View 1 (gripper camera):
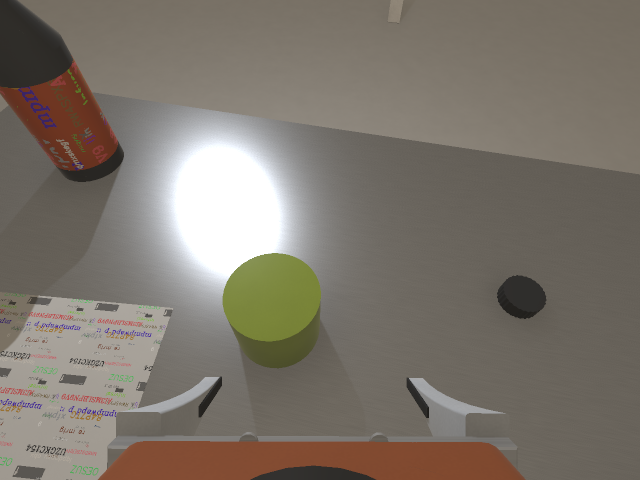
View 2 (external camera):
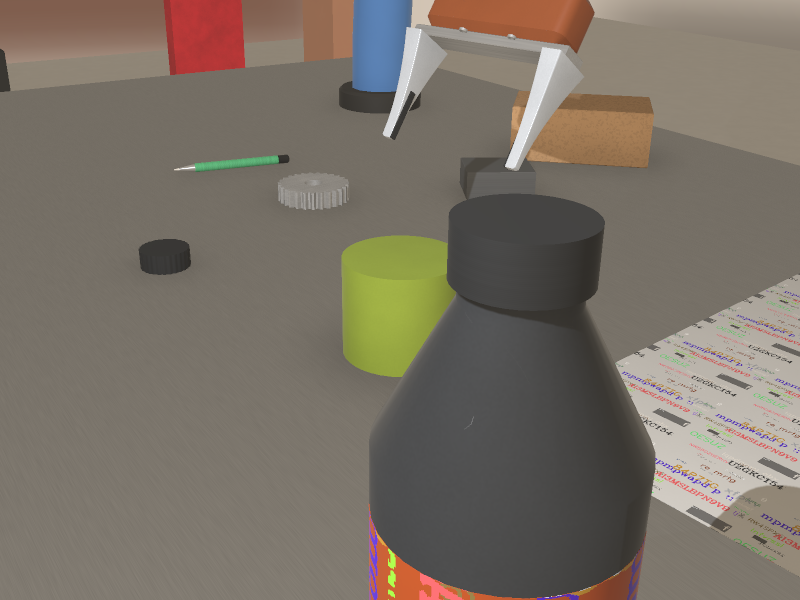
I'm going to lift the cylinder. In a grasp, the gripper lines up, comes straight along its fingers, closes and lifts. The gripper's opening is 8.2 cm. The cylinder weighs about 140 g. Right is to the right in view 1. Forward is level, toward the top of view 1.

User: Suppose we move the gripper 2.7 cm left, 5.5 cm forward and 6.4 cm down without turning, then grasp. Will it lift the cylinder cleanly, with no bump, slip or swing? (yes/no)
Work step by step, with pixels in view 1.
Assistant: Open fingertips: (214, 321) and (336, 322)
Their height above the table: 2.6 cm
Way in: clear.
The fingers overlap it by 3.4 cm from their tips.
Width at the pads: 5.9 cm
Once gripped, the pads press on it about 10° from head-on.
Weight: about 140 g
Center of mass: (275, 311)
The pads can hold that.
Answer: yes

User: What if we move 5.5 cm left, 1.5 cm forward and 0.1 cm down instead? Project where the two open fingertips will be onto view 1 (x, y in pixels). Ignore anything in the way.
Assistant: (111, 348) and (285, 349)

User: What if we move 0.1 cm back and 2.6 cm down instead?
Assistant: (232, 395) and (395, 396)
